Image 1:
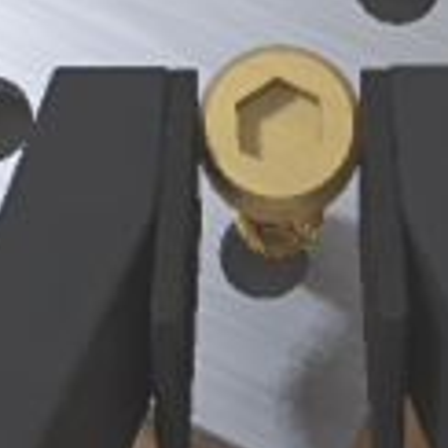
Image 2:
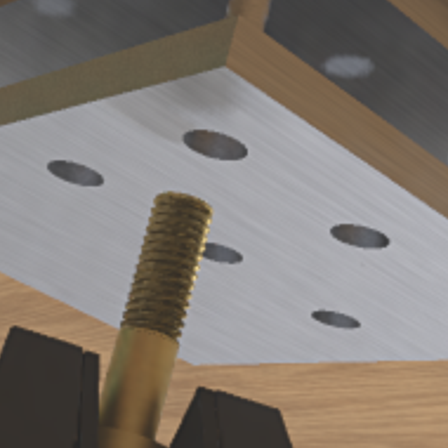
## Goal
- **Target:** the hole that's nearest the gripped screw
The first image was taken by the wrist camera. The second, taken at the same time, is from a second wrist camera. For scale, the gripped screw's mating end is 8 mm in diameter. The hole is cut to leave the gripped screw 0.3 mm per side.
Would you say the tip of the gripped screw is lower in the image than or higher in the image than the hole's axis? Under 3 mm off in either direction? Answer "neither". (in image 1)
neither
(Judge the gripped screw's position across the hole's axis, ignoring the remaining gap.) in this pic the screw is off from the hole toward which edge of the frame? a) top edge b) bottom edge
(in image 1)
a
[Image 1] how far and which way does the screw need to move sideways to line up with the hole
1 mm left
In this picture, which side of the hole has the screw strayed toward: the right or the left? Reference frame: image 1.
It has strayed toward the right.
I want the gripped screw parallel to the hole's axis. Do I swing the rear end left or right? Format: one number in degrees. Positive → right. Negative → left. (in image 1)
0
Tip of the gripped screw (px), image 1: [279, 214]
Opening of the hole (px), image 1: [264, 253]
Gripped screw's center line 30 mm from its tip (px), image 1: [279, 144]
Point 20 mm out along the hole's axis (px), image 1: [263, 215]
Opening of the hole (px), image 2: [215, 145]
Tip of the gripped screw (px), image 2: [184, 203]
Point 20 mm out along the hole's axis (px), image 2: [176, 291]
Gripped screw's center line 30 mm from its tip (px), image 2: [124, 430]
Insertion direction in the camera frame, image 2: [0.24, -0.92, 0.31]
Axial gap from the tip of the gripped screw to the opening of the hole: 8 mm
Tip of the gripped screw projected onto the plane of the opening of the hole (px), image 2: [199, 147]
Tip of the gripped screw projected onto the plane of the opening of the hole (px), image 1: [279, 229]
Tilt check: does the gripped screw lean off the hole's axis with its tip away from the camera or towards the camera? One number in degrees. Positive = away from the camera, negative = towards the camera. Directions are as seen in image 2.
0
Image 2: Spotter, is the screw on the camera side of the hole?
No
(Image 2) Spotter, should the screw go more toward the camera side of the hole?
Yes
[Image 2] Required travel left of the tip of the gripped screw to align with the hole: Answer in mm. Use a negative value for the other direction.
-2
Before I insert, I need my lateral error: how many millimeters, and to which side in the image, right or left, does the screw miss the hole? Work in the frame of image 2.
2 mm, left
